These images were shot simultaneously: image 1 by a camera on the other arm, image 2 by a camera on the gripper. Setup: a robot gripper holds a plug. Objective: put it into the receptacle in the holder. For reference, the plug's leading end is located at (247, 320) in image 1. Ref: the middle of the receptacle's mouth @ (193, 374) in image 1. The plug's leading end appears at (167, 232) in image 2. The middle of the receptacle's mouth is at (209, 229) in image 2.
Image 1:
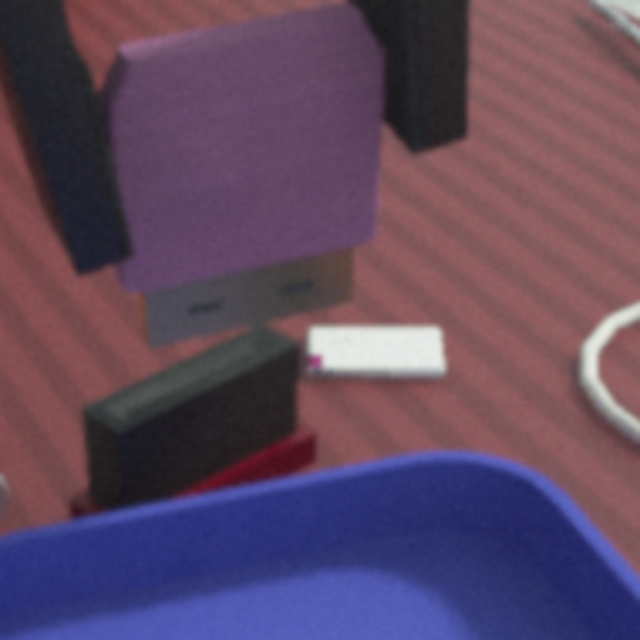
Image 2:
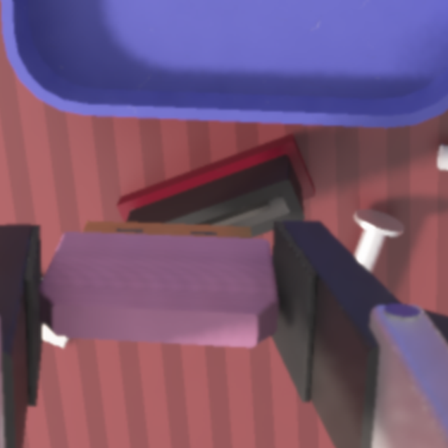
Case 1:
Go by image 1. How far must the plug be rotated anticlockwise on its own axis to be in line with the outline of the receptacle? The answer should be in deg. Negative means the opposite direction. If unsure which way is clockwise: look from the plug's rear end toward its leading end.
24
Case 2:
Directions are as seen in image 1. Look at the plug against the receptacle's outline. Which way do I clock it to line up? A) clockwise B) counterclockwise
B
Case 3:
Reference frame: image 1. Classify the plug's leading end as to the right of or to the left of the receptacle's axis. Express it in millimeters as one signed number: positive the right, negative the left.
8.8
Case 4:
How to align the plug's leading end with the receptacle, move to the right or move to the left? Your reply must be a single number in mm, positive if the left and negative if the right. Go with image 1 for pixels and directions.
8.8
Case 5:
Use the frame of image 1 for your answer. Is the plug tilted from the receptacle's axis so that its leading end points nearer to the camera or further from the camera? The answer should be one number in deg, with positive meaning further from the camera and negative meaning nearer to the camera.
4
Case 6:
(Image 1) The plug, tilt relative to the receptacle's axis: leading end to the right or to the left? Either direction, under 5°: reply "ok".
ok
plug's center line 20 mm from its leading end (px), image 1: (244, 200)
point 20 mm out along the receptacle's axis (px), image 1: (190, 257)
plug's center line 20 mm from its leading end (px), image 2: (162, 269)
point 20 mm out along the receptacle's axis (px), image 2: (203, 269)
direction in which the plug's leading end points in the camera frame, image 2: [0.13, -0.30, 0.94]
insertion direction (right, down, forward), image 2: [0.18, -0.35, 0.92]
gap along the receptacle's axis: 9.5 mm
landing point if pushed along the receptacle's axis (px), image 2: (172, 215)
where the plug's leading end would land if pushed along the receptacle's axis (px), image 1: (247, 374)
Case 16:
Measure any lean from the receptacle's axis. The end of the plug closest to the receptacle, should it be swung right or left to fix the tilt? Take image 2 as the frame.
It should be swung right.
